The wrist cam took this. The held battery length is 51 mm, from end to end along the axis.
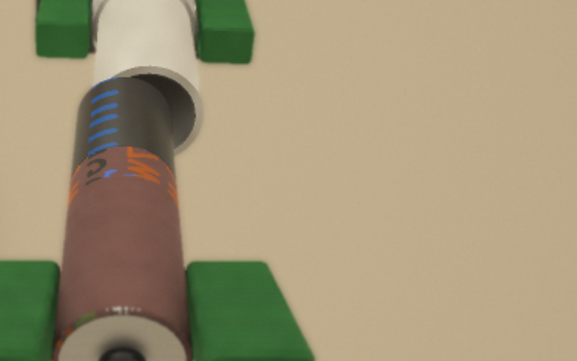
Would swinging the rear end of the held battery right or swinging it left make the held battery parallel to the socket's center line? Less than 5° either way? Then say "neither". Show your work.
Tip at (123, 117)
30 mm back along its center line: (123, 240)
If it were straight, that would be at (122, 242)
The difference has a component of 0.7 px right
At about 8.24 px/mm, that's 0.7 / 8.24 = 0.1 mm
Its rear end leans asin(0.1 / 30) = 0° that way
So: neither
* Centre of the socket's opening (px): (147, 116)
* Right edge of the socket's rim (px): (195, 115)
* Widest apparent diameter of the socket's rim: 96 px
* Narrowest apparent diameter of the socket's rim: 82 px
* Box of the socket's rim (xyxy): [99, 73, 195, 156]
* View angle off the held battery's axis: 30°
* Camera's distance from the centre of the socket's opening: 12.9 cm
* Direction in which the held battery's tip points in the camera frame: [-0.01, -0.50, 0.87]
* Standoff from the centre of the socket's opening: 0.8 mm
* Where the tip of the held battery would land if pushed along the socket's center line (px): (123, 114)
